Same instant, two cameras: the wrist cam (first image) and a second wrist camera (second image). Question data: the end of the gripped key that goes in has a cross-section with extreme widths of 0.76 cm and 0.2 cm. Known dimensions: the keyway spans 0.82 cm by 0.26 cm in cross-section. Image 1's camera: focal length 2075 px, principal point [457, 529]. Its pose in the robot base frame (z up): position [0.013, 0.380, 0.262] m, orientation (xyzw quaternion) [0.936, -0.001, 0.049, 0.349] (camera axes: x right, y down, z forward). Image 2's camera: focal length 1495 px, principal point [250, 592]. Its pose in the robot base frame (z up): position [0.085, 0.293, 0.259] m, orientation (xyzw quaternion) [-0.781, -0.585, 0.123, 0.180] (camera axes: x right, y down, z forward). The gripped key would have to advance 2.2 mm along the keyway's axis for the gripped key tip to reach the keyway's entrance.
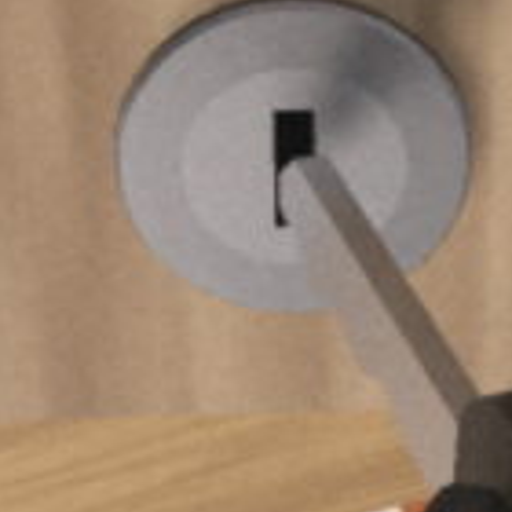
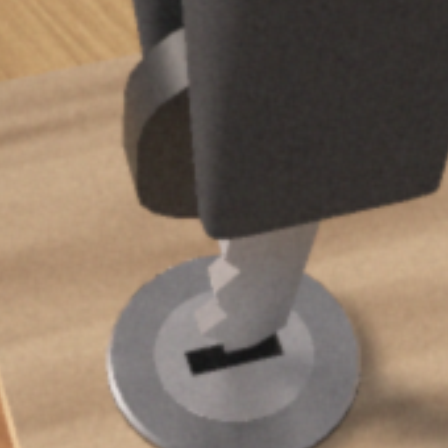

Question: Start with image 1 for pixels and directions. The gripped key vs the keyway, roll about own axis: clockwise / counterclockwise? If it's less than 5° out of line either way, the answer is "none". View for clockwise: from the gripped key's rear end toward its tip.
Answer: none

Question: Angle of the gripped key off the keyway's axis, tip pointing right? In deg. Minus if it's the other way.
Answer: -16

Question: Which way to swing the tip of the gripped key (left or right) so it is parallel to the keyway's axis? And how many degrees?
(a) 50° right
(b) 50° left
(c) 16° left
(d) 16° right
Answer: d

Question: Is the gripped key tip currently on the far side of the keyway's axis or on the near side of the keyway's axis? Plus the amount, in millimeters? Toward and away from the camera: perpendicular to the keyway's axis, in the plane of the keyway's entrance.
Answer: 0.1 mm to the near side
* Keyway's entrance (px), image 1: [294, 169]
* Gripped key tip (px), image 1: [295, 187]
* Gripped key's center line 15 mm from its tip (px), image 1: [380, 326]
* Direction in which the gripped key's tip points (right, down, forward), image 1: [-0.36, -0.62, 0.69]
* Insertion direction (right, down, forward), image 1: [-0.09, -0.65, 0.75]
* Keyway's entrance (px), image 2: [234, 353]
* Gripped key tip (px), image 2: [235, 338]
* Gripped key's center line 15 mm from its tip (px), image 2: [251, 270]
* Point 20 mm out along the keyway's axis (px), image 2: [236, 197]
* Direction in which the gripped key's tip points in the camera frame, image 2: [-0.09, 0.17, 0.98]
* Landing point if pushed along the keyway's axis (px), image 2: [235, 353]
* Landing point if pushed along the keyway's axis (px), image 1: [294, 168]
